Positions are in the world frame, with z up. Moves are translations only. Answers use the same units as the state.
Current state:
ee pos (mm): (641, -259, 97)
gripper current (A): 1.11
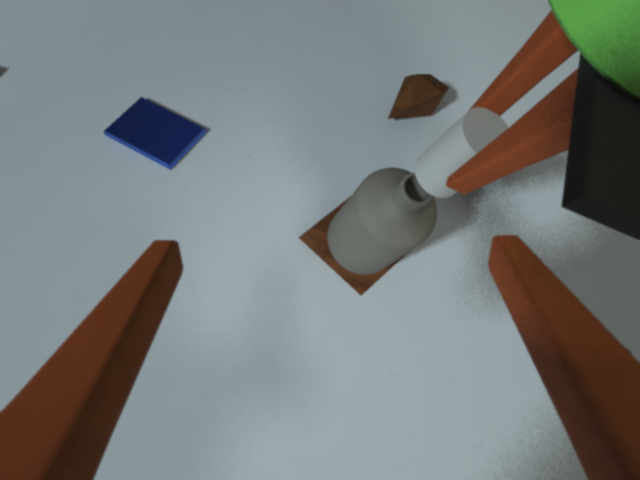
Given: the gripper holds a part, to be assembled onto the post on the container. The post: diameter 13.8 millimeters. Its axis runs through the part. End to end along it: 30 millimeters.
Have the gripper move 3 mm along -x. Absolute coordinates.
(638, -259, 97)
